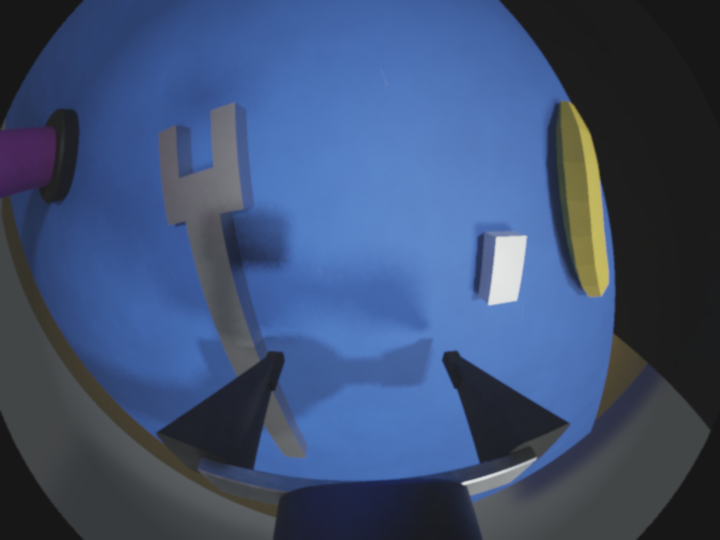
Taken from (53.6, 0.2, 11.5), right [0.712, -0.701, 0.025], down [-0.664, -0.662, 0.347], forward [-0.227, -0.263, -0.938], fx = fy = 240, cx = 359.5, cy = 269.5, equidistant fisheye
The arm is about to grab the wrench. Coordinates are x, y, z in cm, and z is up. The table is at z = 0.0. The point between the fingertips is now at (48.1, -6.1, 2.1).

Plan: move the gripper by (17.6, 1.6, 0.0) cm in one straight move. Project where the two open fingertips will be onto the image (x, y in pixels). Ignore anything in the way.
(521, 93) and (611, 142)

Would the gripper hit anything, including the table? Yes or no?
Yes

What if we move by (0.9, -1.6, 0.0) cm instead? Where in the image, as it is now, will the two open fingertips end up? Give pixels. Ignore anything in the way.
(318, 365) and (468, 359)

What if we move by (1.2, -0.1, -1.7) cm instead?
(305, 328) and (450, 327)

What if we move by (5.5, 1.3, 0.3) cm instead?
(336, 272) and (513, 274)
